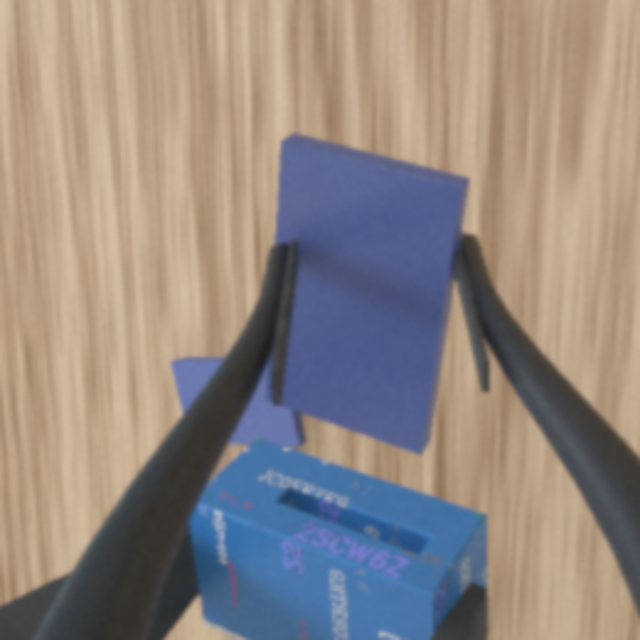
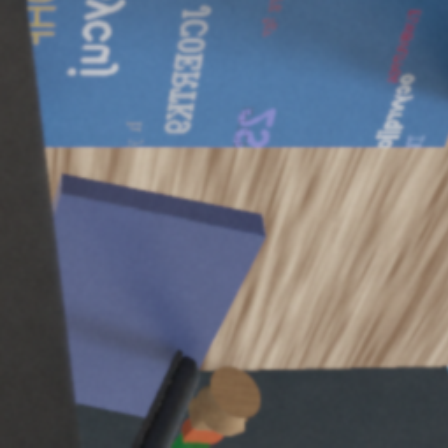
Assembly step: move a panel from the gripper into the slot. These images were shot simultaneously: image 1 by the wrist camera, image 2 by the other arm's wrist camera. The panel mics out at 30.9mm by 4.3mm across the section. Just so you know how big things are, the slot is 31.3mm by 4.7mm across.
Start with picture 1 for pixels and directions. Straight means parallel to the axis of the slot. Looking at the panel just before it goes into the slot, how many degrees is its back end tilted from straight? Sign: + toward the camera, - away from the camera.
+4°
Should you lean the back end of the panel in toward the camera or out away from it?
away
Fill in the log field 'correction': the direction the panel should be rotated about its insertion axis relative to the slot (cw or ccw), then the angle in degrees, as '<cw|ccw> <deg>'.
cw 7
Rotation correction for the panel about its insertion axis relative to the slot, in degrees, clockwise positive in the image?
+7
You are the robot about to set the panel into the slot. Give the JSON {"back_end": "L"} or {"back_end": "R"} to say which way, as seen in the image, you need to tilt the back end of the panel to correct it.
{"back_end": "L"}
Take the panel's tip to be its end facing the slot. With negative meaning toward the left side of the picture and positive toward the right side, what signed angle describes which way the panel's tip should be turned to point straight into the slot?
+8°
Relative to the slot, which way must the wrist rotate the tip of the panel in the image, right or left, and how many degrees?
Right, 8 degrees
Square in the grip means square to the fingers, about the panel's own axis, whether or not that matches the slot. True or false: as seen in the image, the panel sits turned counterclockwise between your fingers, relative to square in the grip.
False
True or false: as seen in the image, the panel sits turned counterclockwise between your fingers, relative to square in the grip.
False
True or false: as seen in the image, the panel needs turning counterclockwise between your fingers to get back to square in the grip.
True
